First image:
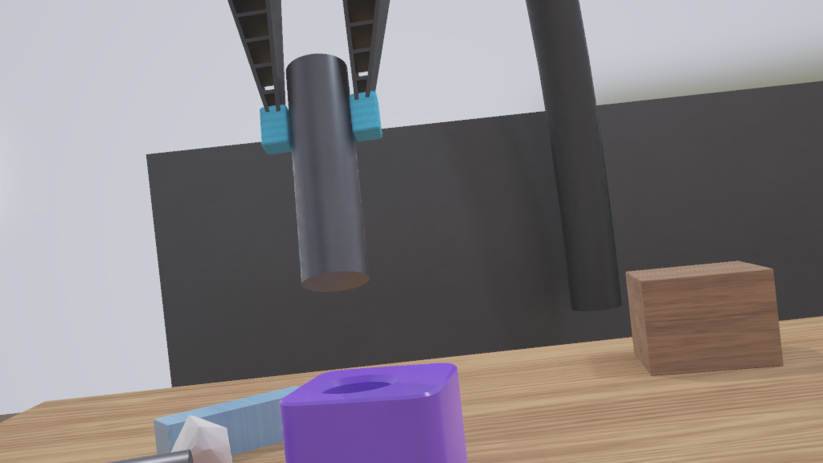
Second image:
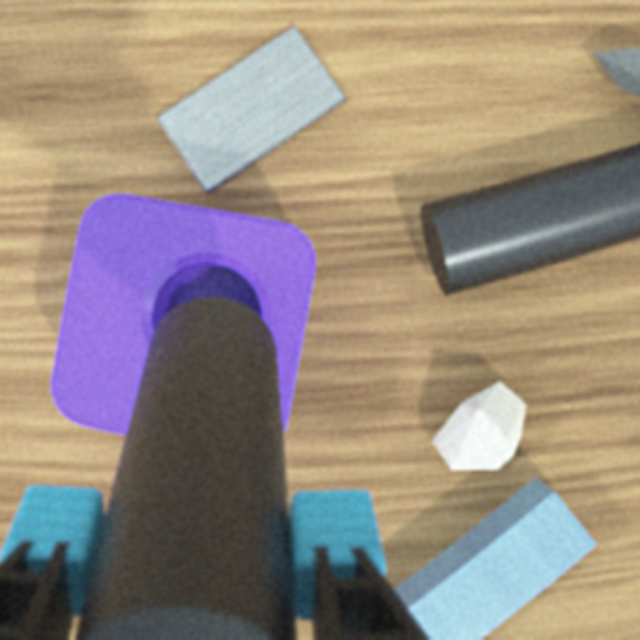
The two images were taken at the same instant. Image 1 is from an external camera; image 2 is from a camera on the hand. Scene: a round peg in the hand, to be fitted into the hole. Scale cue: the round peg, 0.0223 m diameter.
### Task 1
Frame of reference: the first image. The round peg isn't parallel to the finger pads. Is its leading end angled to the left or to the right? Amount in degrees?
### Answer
0°
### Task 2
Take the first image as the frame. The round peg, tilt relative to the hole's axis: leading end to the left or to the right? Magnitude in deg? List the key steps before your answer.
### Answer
Leading end at (335,281)
50 mm back along its center line: (323,144)
If it were straight, that would be at (319,129)
The difference has a component of 2.3 px to the right
At about 2.97 px/mm, that's 2.3 / 2.97 = 0.8 mm
Its back end leans asin(0.8 / 50) = 1° that way, so its leading end points to the left
=> 1° left
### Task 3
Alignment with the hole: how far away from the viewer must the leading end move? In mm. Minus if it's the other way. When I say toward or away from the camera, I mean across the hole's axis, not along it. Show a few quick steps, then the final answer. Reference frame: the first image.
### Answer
Leading end at (335,281), hole at (356,383)
Gap along the axis ≈ 32.8 mm
Pushed straight in, it lands at (346,381)
Its miss has a component of 3.6 px away from the viewer
Scale that way ≈ 0.59 px/mm
Offset = 3.6 / 0.59 = 6.1 mm
=> -6.1
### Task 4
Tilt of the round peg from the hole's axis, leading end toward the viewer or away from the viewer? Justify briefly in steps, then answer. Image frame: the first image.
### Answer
If it were straight, the round peg would be seen about 87° from end-on
It's seen about 107° from end-on
Its back end leans 107 - 87 = 20° away from the viewer, so its leading end points toward the viewer
=> Toward
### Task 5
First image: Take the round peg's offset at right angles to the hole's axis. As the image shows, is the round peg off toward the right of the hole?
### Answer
No
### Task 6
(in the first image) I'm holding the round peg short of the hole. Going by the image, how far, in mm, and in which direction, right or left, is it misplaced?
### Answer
2.9 mm, left
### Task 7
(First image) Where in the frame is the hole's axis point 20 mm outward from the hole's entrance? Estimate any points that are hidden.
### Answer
(349,321)
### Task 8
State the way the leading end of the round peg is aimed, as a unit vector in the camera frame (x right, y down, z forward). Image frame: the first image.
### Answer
[0.12, 0.93, -0.34]
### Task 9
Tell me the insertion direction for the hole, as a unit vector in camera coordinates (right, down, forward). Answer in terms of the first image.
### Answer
[0.11, 0.99, 0.01]
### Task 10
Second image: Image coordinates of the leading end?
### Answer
(212,357)
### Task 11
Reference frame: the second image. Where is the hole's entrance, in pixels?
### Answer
(206,318)
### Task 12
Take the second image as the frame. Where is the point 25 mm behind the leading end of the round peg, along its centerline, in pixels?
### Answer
(206,427)
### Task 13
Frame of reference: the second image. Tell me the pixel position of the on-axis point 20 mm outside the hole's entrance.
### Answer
(197,321)
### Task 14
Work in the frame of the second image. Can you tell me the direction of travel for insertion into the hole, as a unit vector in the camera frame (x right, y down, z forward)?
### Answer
[0.04, 0.17, 0.98]
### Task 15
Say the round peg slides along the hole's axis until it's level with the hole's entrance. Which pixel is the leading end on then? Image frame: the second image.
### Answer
(224,345)
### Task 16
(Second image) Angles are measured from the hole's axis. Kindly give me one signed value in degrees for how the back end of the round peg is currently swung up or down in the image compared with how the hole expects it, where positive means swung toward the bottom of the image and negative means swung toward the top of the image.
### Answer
+20°
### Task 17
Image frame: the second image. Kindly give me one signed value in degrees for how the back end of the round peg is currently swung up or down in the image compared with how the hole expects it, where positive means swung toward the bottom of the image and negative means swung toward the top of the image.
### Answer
+20°
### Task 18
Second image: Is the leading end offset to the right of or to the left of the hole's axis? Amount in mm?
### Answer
3.7 mm right
